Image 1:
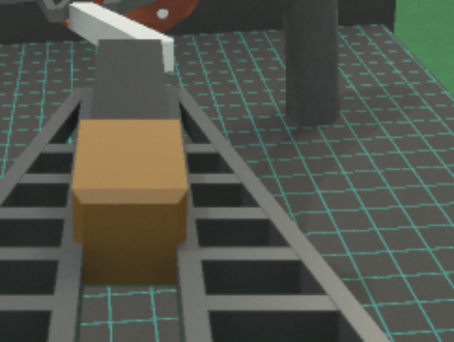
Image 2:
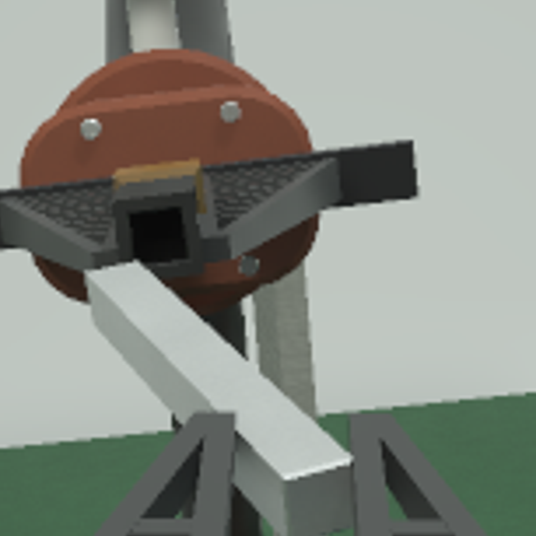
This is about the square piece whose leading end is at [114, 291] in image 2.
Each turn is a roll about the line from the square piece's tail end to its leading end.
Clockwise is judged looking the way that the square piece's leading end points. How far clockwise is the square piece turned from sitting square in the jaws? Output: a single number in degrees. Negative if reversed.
-7
